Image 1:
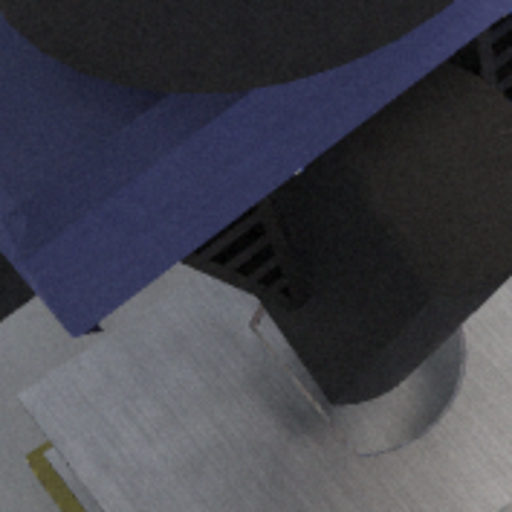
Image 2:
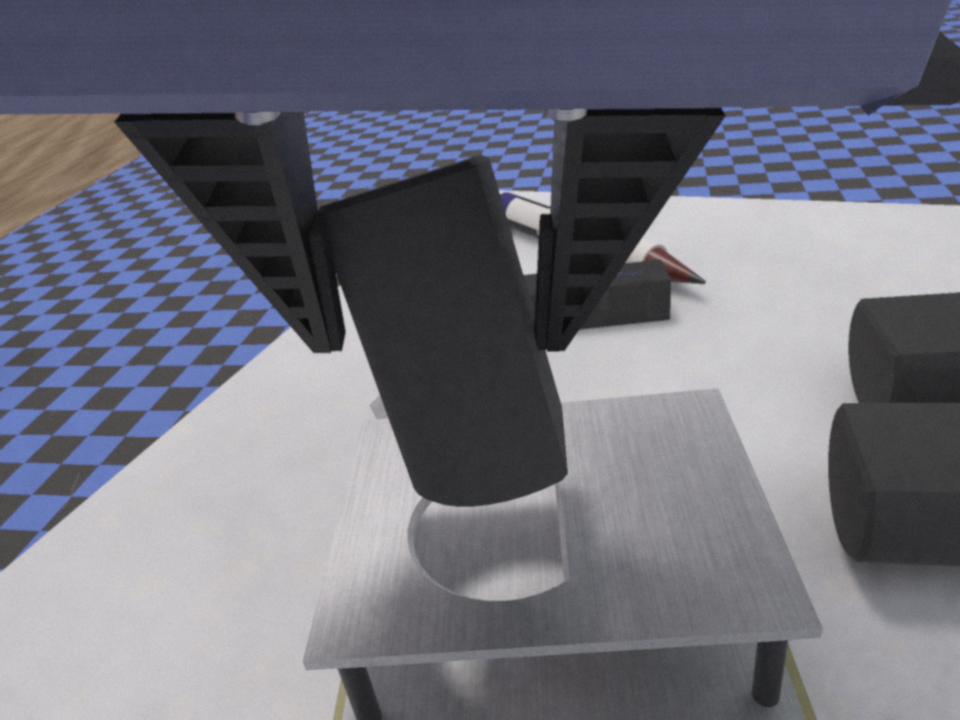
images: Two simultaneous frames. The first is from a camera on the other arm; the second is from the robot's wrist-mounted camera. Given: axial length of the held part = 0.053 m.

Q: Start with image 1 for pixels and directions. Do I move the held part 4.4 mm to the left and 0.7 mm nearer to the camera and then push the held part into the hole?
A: Not yet. That move goes the wrong way. Swing the held part's top 18 degrees to the left and 8 degrees further from the camera, pivoting on its leading end. Move the held part 4.4 mm to the right and 0.7 mm nearer to the camera. Then push it straight in.
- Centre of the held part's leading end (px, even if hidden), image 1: (326, 300)
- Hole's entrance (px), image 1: (355, 353)
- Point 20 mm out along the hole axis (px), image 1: (353, 300)
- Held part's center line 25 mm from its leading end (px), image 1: (371, 244)
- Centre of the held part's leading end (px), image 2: (510, 456)
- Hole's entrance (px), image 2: (504, 521)
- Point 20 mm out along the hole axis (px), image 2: (492, 444)
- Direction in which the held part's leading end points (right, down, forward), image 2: [0.29, 0.92, 0.26]
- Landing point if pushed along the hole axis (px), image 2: (520, 531)
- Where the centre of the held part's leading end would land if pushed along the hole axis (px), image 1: (330, 351)
